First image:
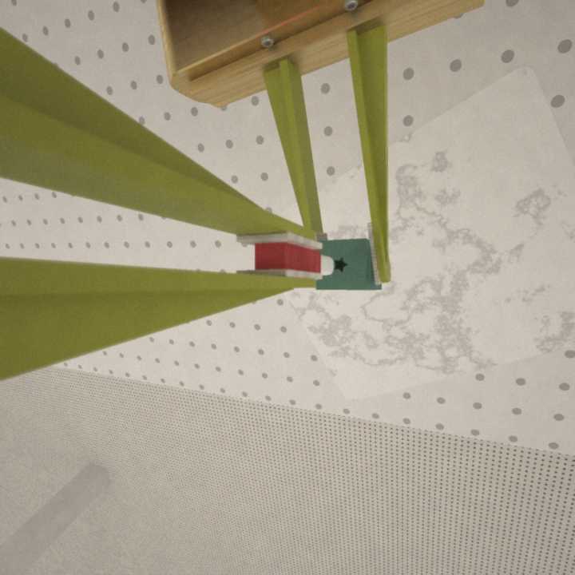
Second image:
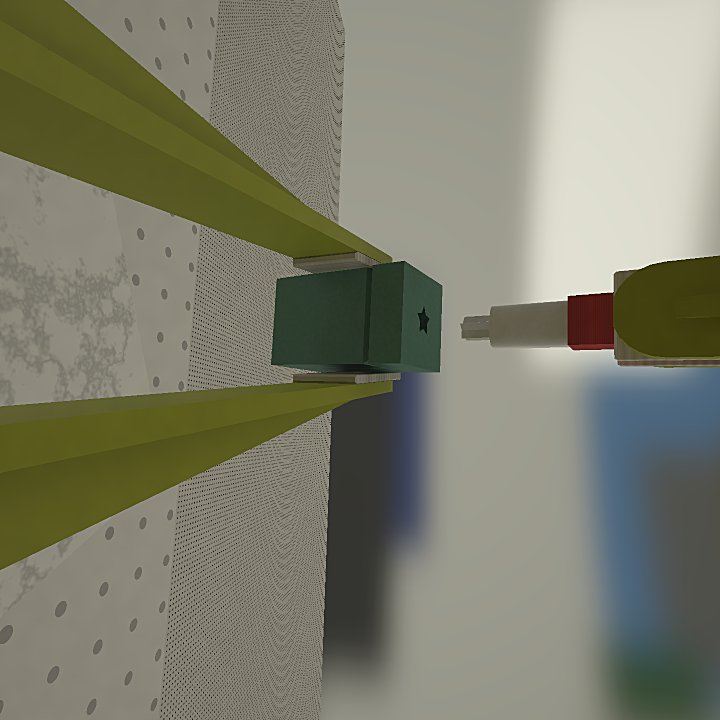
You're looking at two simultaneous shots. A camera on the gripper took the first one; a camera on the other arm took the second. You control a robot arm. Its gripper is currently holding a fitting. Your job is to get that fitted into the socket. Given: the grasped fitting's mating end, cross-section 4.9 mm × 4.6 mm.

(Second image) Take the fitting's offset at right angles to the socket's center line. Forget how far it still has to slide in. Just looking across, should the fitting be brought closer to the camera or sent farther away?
closer
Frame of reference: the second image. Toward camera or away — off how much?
1 mm away from the camera.
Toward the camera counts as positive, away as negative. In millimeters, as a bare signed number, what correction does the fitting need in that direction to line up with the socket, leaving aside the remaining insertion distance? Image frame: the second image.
1
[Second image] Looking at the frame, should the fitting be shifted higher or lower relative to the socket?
Higher
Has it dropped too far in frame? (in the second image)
Yes
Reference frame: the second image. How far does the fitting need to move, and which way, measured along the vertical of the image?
2 mm toward the top
